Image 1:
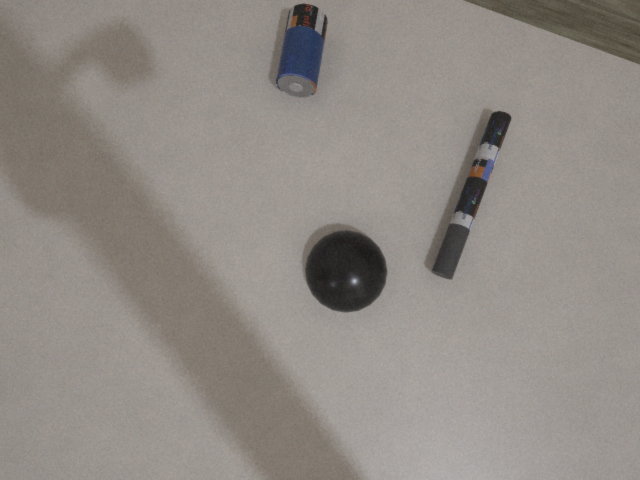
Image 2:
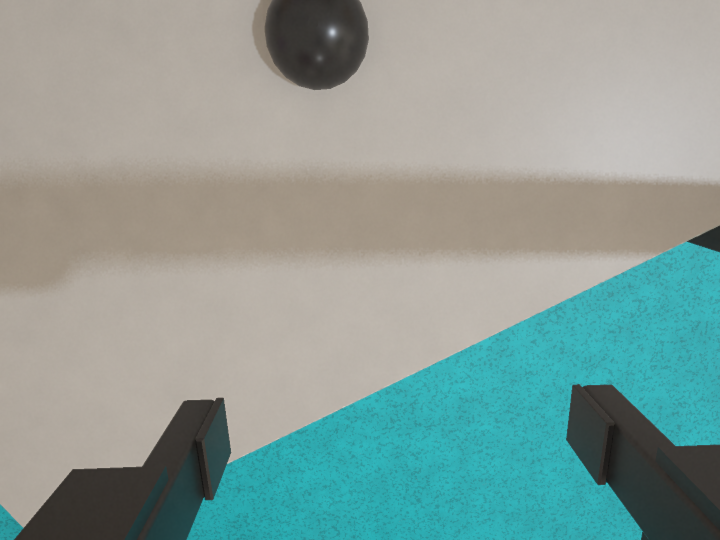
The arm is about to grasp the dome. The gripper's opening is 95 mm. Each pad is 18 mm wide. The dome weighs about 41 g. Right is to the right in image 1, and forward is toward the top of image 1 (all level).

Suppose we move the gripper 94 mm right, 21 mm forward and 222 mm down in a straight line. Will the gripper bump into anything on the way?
Yes
